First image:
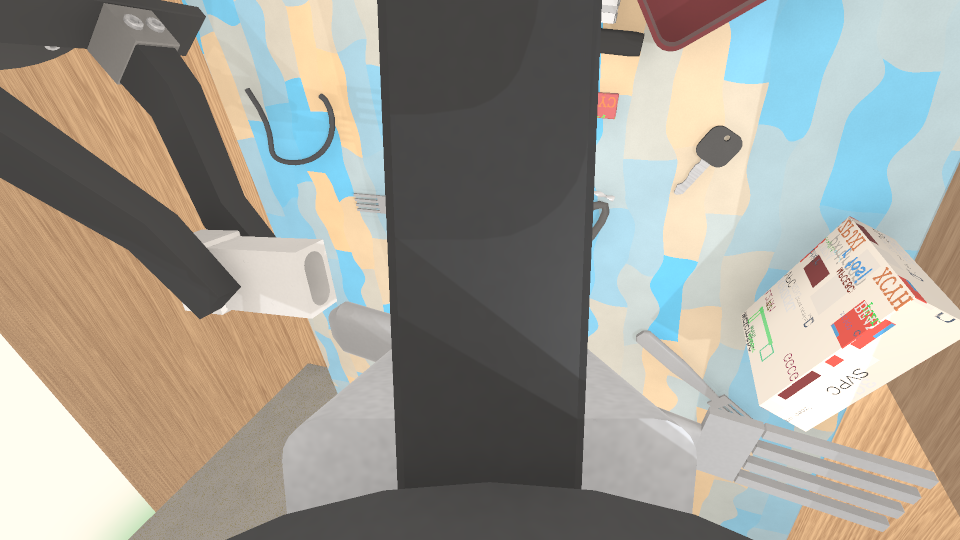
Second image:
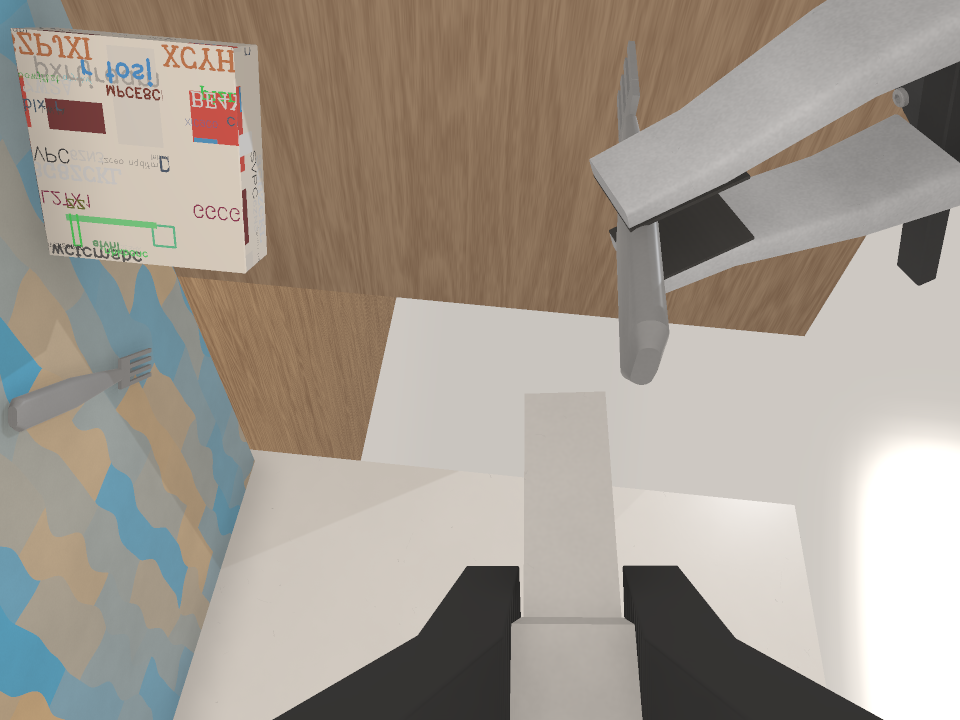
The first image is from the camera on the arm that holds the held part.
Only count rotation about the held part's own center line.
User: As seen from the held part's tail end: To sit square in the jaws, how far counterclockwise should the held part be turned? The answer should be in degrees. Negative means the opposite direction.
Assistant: -22

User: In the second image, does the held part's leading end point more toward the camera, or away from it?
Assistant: toward
